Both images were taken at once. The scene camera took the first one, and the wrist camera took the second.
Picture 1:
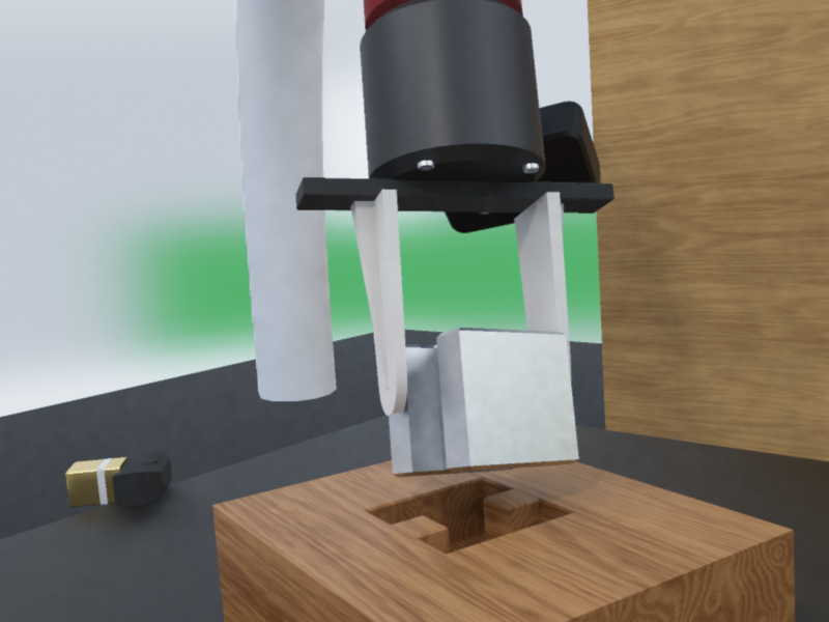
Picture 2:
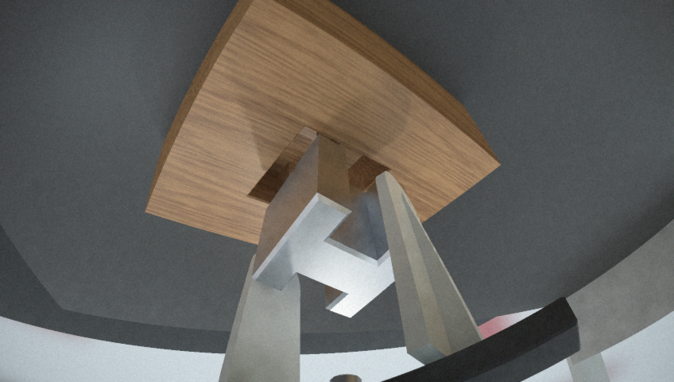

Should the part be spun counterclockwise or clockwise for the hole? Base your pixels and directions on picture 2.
Clockwise
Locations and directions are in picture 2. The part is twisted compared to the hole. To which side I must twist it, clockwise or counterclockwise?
Clockwise
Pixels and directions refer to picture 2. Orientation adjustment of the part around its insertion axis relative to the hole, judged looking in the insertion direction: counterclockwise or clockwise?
clockwise
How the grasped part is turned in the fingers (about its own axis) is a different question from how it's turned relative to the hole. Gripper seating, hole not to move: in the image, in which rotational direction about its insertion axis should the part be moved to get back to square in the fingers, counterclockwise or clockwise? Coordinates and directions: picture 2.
Clockwise
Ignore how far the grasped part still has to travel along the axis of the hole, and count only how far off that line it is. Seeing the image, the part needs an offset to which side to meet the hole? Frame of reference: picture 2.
The left
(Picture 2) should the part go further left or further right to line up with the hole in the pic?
further left
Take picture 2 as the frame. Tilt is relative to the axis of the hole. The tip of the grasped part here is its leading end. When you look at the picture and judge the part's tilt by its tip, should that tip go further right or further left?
The tip should go further left.
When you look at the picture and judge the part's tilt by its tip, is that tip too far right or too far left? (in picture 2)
The tip is too far right.
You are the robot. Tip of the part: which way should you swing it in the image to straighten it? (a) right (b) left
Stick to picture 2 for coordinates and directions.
b
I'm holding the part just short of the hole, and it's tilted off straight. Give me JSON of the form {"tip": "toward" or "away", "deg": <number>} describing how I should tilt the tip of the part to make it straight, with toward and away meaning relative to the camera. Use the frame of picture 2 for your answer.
{"tip": "toward", "deg": 18}
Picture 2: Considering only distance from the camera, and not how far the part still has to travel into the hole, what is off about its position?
It is too close to the camera
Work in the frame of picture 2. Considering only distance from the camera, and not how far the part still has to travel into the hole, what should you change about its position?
Move it farther from the camera
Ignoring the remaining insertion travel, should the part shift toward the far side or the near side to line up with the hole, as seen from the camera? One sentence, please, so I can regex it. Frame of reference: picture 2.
It should shift toward the far side.
